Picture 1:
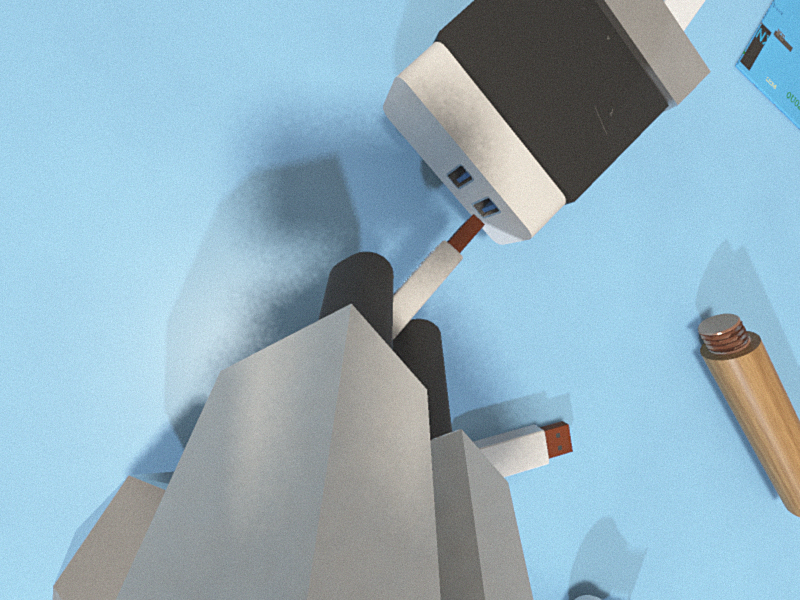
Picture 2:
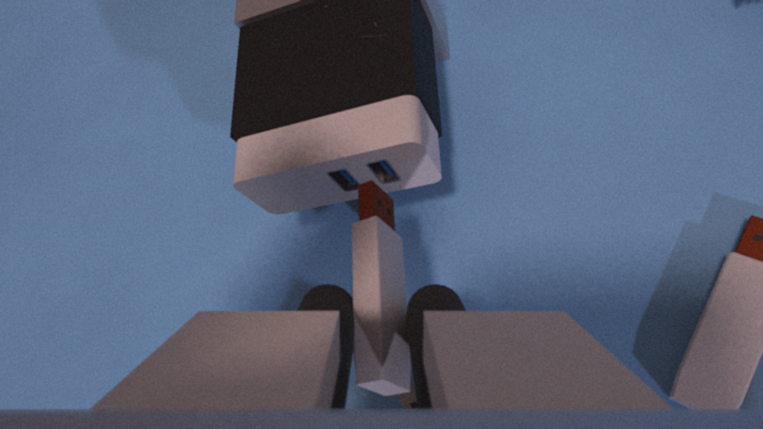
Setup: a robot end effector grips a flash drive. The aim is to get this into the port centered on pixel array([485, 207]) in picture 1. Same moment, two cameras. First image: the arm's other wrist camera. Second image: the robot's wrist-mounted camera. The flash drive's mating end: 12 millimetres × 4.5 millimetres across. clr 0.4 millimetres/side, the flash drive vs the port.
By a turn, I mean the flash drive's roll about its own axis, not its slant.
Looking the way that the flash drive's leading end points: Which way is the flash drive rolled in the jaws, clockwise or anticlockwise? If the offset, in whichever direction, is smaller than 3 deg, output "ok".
Anticlockwise
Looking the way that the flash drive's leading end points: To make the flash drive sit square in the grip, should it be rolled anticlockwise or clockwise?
Clockwise
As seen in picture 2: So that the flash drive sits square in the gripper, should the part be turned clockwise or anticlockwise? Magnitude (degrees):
29.7 deg clockwise
